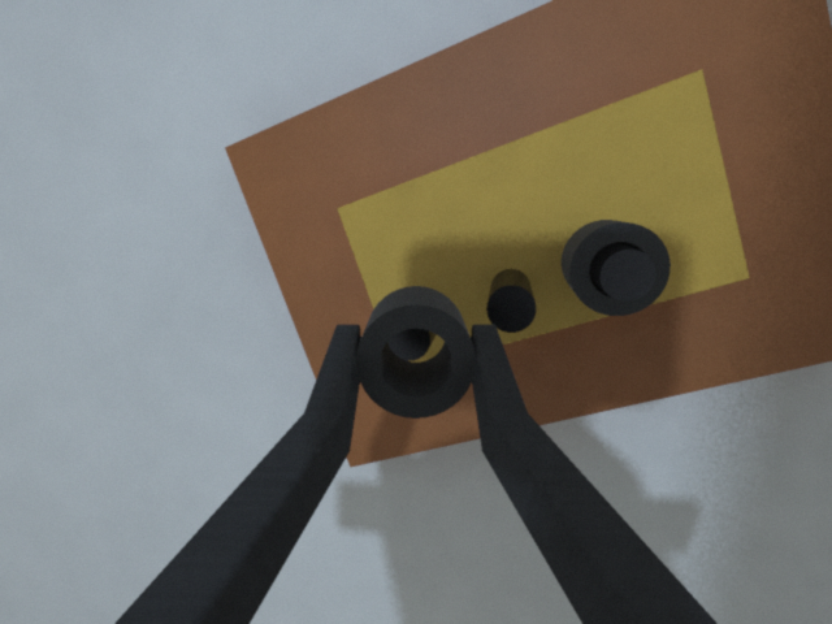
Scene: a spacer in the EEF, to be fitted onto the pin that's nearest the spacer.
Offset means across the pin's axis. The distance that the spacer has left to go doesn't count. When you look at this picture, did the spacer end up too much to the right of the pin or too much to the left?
right
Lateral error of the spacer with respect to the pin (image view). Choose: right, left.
Right
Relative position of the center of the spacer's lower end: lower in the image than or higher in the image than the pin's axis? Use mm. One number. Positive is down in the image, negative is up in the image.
-4
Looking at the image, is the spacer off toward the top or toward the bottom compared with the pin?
It's off toward the top of the image.
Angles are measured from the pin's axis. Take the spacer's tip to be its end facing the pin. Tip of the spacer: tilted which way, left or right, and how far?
11° to the left
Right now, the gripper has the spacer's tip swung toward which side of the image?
Left
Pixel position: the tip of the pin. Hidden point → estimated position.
(407, 339)
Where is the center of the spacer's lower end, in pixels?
(415, 334)
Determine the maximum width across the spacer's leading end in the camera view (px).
98 px
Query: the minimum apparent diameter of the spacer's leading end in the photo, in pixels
94 px
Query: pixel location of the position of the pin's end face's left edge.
(385, 337)
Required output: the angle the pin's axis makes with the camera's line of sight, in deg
20°
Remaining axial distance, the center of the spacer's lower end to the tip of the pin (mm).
9 mm
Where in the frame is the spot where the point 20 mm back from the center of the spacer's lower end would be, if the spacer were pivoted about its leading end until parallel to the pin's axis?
(397, 359)
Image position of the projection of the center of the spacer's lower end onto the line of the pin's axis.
(400, 349)
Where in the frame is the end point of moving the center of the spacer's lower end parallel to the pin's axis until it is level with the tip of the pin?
(422, 325)
